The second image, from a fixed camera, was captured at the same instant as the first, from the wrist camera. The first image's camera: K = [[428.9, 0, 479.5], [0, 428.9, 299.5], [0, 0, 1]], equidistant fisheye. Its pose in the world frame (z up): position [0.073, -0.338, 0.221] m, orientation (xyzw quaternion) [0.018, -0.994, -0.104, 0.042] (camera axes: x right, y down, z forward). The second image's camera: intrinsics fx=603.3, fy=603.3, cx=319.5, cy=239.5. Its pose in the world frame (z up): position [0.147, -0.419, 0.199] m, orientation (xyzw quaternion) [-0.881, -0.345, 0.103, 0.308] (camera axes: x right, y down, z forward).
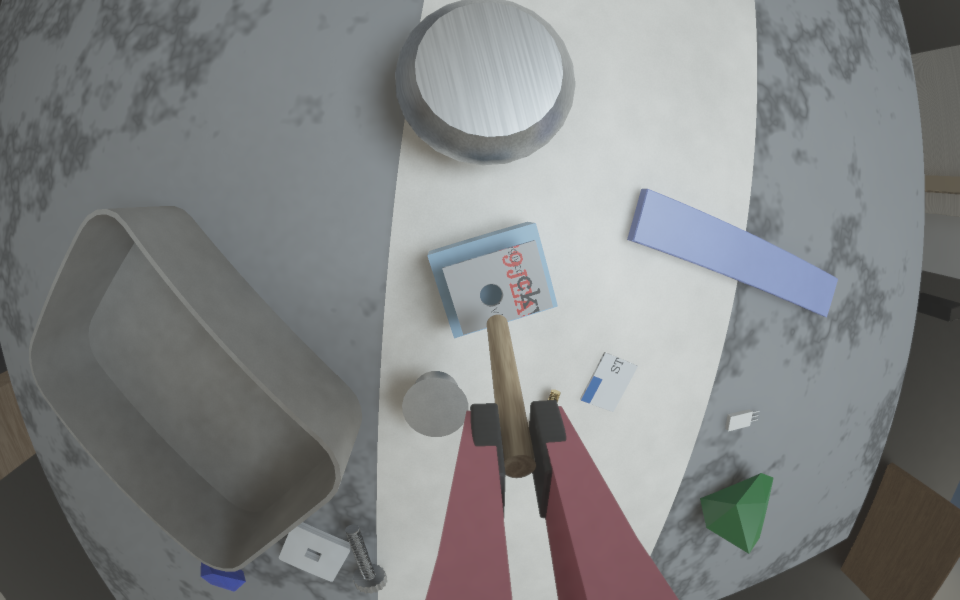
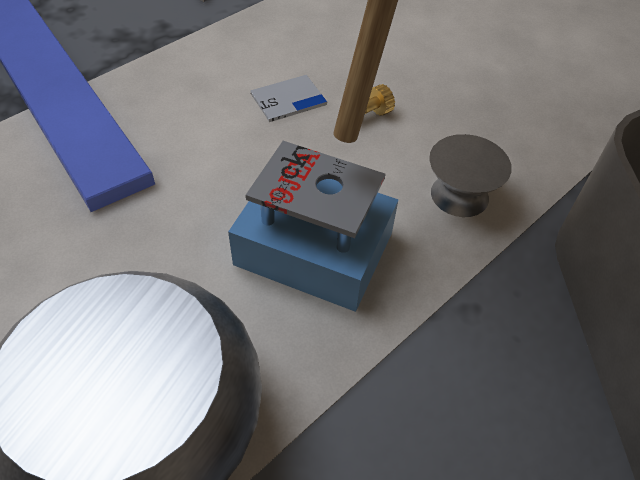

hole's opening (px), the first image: [491, 295]
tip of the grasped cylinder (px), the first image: [497, 324]
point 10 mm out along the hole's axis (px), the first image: [493, 300]
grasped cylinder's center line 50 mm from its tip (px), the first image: [508, 401]
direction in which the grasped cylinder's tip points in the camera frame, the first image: [-0.04, -0.41, 0.91]
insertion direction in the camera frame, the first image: [-0.08, -0.21, 0.97]
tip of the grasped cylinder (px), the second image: [345, 135]
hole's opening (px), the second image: [329, 183]
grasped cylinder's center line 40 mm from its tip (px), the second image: [375, 26]
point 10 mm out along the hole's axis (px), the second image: [330, 164]
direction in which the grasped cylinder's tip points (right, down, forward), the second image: [-0.20, 0.70, 0.68]
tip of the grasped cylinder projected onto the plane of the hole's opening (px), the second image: [342, 170]
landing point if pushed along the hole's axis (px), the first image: [492, 313]

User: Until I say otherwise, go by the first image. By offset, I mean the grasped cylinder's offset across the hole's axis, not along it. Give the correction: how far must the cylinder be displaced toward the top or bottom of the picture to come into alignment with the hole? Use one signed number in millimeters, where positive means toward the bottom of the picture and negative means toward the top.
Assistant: -8.2 mm

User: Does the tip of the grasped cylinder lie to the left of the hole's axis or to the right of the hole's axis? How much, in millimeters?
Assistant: right, 0.6 mm

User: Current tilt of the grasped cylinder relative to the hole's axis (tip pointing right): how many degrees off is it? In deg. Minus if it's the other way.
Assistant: +2

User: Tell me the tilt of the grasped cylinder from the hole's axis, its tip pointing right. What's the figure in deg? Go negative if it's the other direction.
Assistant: +2

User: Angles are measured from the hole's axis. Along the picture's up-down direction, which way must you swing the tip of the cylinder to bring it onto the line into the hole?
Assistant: Downward

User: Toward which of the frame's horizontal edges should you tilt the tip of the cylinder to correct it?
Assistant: Toward the bottom edge

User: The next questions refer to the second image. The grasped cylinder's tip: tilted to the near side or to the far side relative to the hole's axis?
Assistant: near side
